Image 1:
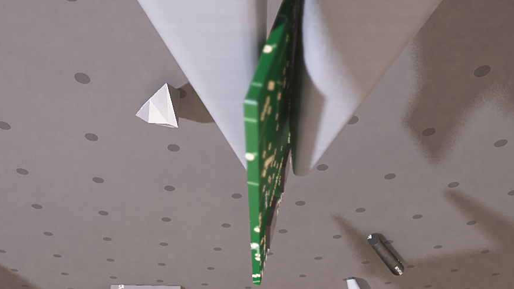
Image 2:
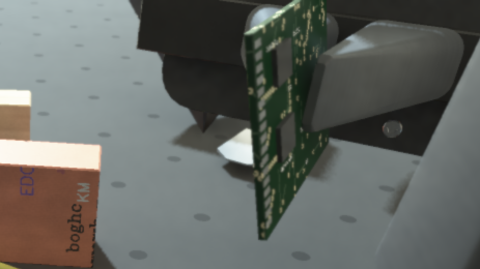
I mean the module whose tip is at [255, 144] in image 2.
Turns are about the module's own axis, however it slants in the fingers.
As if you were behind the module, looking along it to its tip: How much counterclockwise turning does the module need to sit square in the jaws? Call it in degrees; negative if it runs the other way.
+14
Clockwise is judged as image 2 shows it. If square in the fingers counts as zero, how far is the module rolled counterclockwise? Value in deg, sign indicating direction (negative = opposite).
+14
